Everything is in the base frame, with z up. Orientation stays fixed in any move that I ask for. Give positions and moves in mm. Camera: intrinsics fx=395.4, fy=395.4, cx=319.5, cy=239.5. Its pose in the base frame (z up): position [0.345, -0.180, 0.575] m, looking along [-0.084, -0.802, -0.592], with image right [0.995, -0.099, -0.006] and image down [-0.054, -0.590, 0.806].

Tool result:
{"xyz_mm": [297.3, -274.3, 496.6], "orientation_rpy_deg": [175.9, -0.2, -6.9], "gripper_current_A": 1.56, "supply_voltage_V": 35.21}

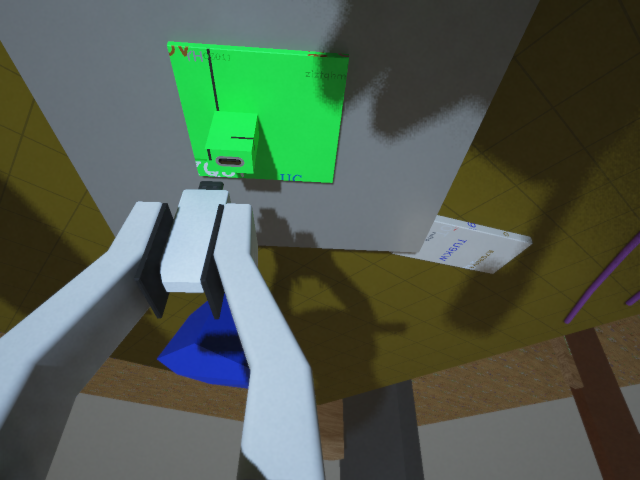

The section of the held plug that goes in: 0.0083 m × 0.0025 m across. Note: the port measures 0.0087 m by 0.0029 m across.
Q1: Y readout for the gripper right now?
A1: -274.3 mm
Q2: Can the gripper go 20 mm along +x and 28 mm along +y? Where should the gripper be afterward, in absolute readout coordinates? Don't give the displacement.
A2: [317.3, -246.3, 496.6]
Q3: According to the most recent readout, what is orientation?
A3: [175.9, -0.2, -6.9]
